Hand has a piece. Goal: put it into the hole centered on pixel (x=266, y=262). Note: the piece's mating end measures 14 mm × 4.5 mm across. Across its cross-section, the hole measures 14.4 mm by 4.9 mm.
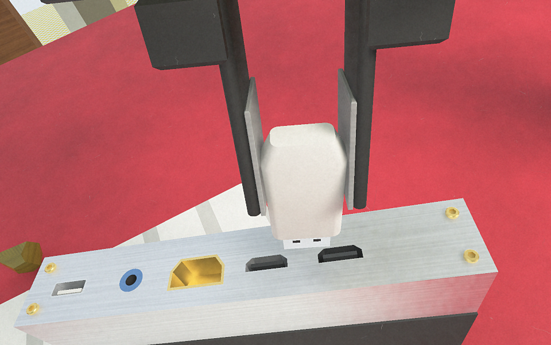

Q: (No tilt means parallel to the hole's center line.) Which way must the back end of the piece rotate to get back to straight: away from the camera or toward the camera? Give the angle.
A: Away from the camera, 3°
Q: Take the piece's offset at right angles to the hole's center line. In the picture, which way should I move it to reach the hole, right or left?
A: left
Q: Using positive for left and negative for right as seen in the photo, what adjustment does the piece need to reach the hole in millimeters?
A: +14.5 mm
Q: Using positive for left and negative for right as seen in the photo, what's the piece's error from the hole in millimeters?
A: -14.5 mm
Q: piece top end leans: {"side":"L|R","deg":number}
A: {"side":"R","deg":7}
